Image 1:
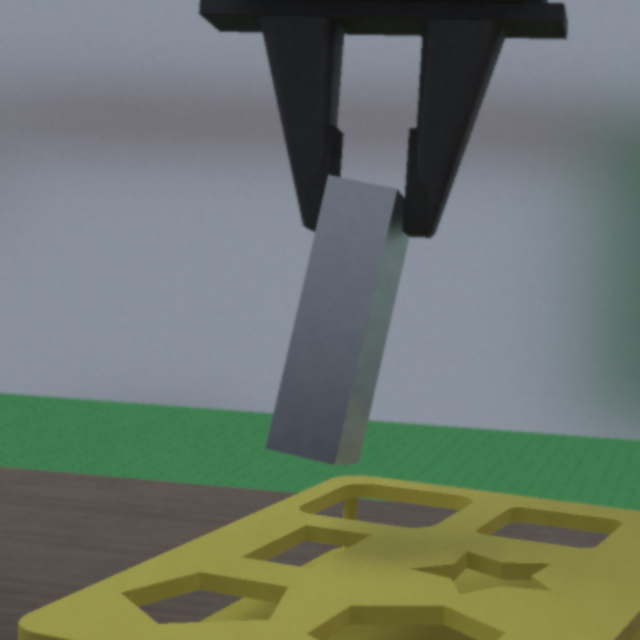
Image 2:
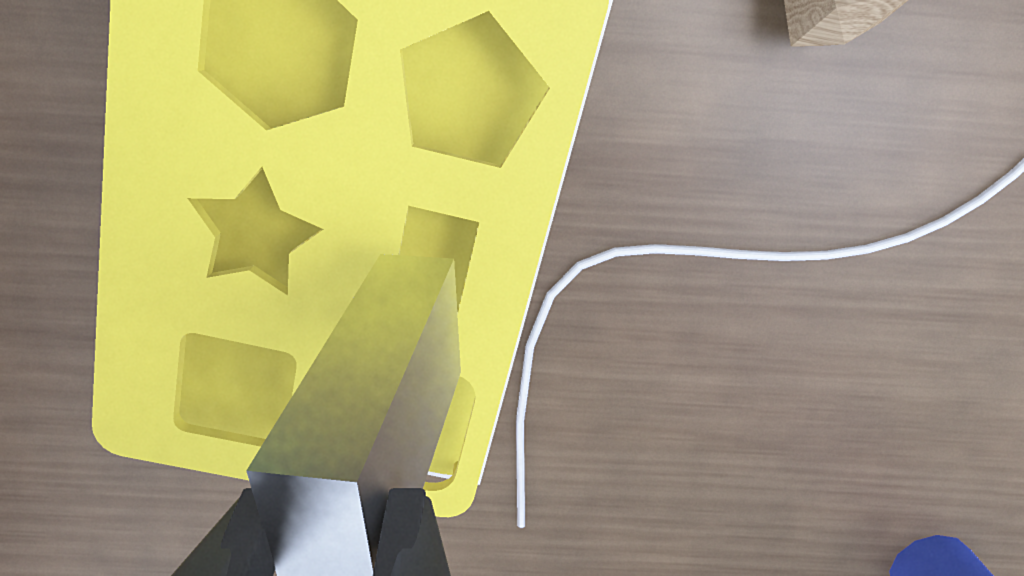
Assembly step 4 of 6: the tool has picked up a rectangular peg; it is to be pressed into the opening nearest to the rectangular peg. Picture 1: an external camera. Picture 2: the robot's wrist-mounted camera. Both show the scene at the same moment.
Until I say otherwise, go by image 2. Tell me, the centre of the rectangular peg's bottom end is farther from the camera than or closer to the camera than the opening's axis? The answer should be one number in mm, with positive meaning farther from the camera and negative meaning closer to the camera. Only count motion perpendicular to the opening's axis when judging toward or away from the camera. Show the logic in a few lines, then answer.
Image 2: tip at (422, 315), opening at (430, 274)
Image 1: tip at (313, 456), opening at (308, 545)
Let g be the gap along the axis, d the offset away from image 2's camera, and s the offset to the right in image 2
s ≈ 0.7 mm
In image 2 it looks 12.3 mm out along the axis: 0.34 g + 0.94 d = 12.3
In image 1 it looks 26.4 mm out along the axis: 0.96 g + 0.24 d + 0.13 s = 26.4
Solving: g = 26.5 mm, d = 3.5 mm
=> 3.5
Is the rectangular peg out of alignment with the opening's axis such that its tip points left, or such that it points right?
right
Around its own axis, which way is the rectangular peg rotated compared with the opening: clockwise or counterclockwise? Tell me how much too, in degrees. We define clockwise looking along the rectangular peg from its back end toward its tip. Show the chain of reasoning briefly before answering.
Across its tip, its midline runs from (387, 312) to (457, 318)
Matched to the opening, that would run from (387, 305) to (457, 325)
So it's rolled about 14° counterclockwise
=> counterclockwise, 14°
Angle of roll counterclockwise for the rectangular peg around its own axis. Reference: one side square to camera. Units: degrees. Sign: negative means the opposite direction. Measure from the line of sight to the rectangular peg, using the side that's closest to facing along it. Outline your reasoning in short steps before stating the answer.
Across its tip, its midline runs from (387, 312) to (457, 318)
Square to the camera, that would run from (389, 300) to (455, 330)
So it's rolled about 24° counterclockwise
=> 24
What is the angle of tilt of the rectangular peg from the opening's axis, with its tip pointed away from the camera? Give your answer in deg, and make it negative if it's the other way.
-14
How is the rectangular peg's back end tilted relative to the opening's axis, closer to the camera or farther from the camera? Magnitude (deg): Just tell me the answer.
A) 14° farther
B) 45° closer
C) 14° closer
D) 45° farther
A
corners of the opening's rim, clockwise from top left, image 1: (240, 557), (306, 525), (371, 534), (310, 568)
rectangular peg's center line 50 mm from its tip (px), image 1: (350, 295)
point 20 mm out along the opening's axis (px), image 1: (309, 480)
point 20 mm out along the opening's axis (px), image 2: (425, 296)
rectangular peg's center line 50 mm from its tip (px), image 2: (369, 434)
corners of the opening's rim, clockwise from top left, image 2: (408, 205), (479, 222), (452, 338), (384, 324)
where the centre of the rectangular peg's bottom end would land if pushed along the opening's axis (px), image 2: (430, 284)
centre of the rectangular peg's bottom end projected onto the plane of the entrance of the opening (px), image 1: (312, 542)
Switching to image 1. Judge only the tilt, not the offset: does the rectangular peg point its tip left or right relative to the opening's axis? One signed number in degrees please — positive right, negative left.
-12
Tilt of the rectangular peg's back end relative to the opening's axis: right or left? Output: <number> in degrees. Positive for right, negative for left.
12
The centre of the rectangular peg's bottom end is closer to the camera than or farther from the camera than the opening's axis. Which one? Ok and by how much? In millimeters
farther, 3.4 mm
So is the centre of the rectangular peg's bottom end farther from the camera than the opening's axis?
yes
